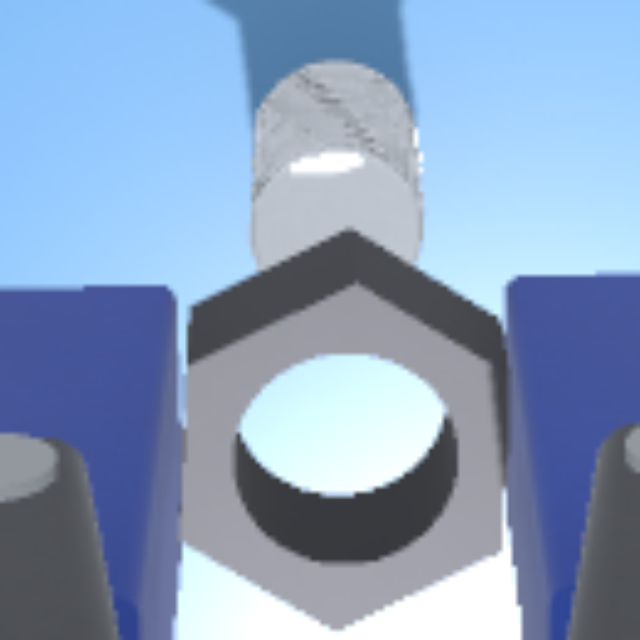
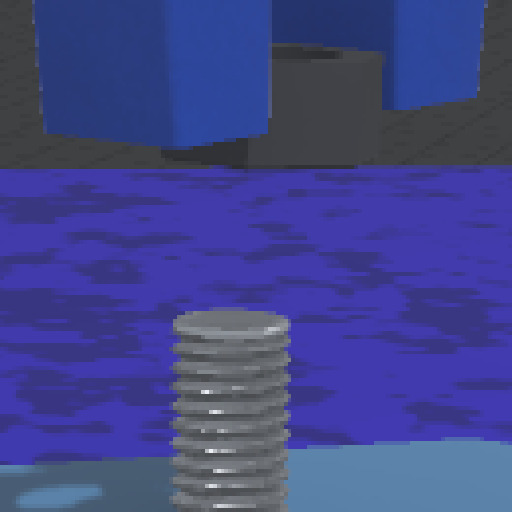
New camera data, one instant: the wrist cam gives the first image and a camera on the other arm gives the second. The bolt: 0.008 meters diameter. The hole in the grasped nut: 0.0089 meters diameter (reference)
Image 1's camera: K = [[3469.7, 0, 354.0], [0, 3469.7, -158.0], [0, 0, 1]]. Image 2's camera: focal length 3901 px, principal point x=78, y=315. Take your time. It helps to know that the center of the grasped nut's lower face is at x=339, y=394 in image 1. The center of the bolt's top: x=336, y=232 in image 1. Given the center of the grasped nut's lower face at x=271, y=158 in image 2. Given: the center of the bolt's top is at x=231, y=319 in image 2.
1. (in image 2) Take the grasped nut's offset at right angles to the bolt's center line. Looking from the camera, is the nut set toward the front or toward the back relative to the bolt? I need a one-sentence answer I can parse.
It is set toward the front.

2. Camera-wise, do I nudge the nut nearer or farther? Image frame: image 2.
farther

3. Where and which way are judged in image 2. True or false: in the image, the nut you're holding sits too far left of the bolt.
False
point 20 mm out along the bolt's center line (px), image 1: x=338, y=406
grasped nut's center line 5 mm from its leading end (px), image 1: x=344, y=442
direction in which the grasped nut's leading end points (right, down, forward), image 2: [-0.02, 0.99, 0.16]
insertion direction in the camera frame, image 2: [0.00, 0.98, 0.19]
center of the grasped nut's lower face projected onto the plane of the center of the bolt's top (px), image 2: x=269, y=325
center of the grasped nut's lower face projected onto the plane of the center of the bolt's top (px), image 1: x=338, y=299

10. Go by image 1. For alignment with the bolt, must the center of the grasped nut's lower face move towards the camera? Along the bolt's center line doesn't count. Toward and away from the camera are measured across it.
yes

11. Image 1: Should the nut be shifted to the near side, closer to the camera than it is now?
Yes
